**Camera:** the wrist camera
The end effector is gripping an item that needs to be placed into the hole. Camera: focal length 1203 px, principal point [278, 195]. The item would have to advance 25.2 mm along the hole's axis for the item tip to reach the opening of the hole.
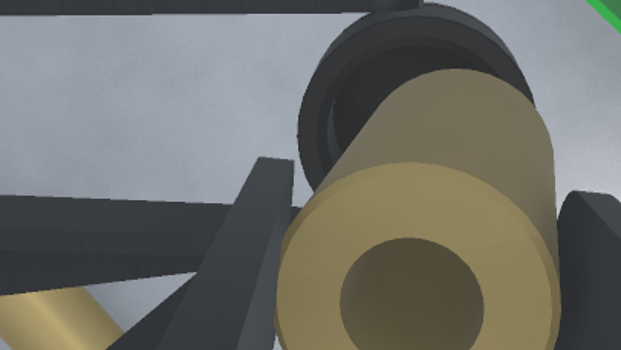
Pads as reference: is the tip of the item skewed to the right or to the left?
right

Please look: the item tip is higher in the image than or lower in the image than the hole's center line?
higher

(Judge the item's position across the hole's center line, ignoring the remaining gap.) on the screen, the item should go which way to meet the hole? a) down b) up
a

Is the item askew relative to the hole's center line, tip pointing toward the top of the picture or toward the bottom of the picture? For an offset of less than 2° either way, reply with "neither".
neither

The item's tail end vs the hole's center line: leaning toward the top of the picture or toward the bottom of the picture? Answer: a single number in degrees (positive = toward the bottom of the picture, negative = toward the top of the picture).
-0.9

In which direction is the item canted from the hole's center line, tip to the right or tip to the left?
right

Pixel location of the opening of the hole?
[416, 136]

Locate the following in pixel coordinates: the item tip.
[455, 164]

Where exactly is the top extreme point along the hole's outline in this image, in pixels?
[419, 46]

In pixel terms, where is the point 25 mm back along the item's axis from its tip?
[444, 200]

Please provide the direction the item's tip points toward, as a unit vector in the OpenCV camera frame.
[0.21, -0.24, 0.95]

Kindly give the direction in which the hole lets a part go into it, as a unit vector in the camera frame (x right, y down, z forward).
[0.11, -0.26, 0.96]

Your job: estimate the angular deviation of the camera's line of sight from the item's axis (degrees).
13.1

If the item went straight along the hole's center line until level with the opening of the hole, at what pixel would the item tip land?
[451, 133]
